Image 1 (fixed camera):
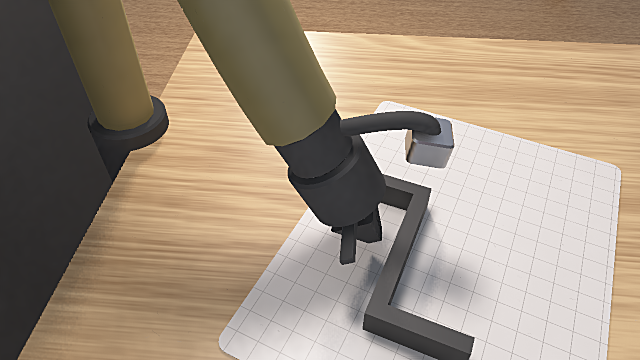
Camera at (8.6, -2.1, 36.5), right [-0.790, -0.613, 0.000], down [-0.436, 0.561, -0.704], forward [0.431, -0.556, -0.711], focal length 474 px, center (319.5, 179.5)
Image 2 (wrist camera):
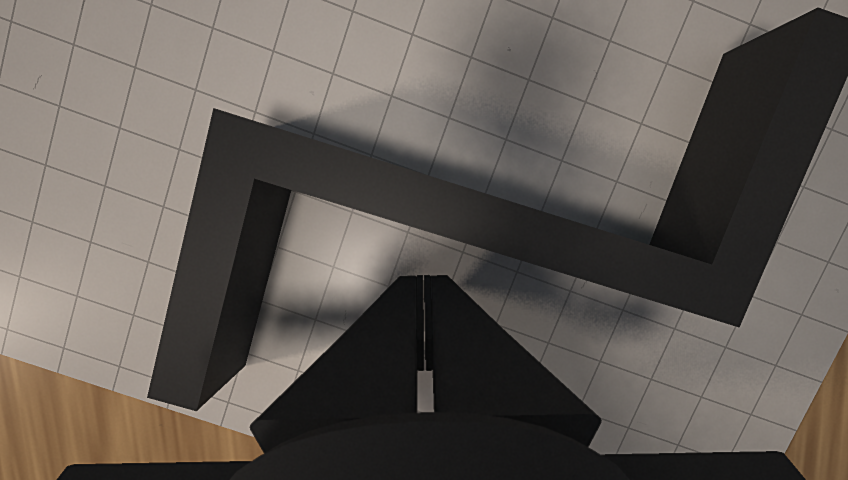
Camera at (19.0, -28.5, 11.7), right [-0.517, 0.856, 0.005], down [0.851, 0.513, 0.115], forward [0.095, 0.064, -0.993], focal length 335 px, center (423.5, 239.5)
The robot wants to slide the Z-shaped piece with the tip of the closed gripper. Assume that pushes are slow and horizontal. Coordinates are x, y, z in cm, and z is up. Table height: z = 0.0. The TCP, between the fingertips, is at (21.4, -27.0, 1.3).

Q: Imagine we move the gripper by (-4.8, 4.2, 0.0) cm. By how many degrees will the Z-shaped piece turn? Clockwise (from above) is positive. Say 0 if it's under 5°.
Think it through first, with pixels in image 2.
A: The push goes from (423, 290) to (618, 229).
In image 2, it goes mostly right.
The center of mass is at (478, 219).
The push's line passes below the center of mass.
Pushing right, below the center of mass, turns it counterclockwise.
Answer: -9

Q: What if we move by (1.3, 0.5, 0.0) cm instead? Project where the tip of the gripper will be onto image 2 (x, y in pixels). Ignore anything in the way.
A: (415, 330)
